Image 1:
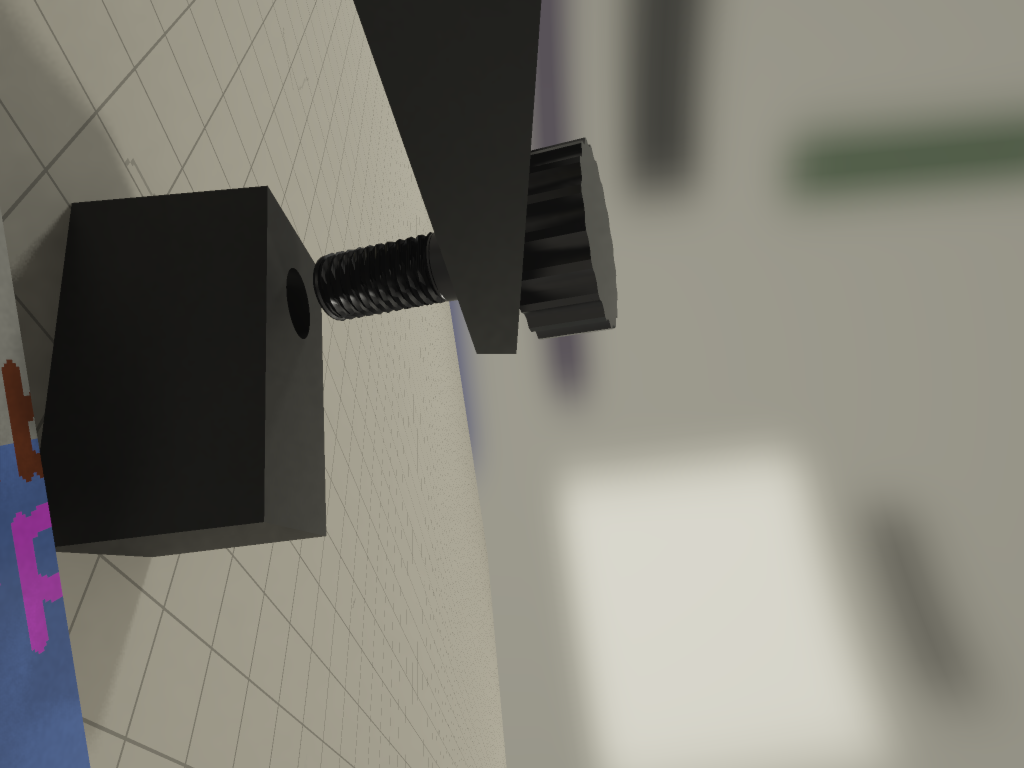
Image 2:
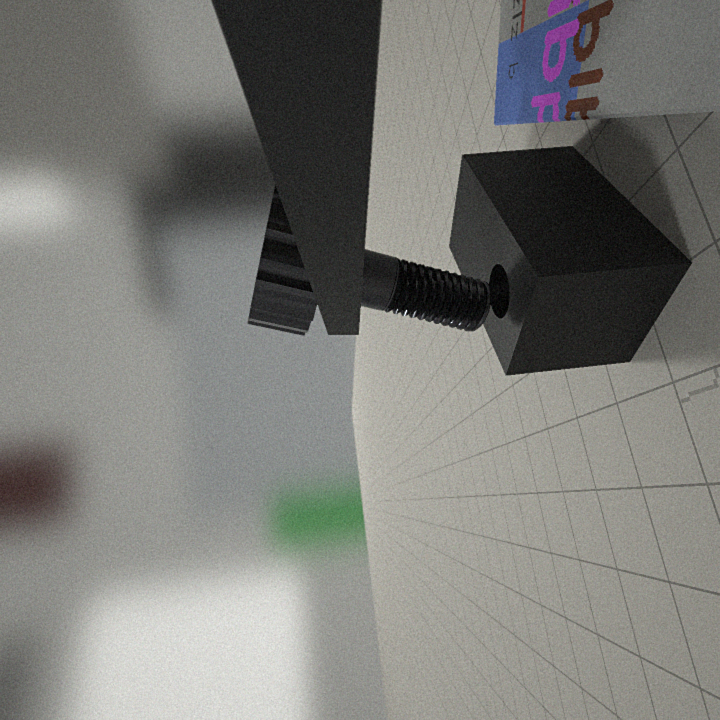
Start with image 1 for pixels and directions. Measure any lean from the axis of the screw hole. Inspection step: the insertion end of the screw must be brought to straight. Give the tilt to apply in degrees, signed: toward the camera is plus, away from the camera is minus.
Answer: 20°
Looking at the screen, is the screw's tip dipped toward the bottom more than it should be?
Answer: Yes
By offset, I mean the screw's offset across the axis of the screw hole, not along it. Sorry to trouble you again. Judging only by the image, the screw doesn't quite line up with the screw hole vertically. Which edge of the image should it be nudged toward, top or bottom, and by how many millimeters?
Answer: Bottom, 2 mm
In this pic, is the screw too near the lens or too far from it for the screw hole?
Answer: Too far
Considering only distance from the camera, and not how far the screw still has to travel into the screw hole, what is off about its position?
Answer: It is too far from the camera
